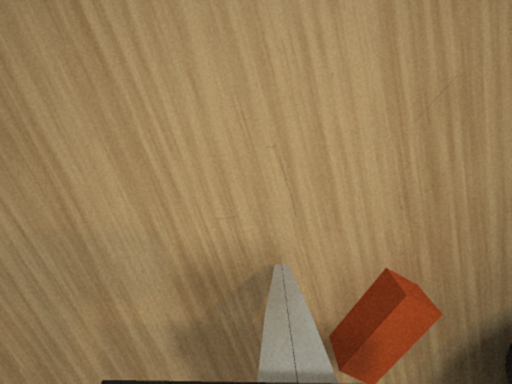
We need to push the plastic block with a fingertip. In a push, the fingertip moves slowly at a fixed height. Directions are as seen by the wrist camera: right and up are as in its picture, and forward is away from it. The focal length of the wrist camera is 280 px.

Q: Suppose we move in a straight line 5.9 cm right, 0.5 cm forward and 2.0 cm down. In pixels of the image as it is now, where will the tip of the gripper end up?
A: [394, 304]

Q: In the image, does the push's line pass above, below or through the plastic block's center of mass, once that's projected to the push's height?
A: Above it

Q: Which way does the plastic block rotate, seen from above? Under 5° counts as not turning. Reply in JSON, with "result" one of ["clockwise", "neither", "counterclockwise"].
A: {"result": "clockwise"}

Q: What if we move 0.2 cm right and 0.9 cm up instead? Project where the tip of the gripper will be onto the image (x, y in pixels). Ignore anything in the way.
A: [285, 251]
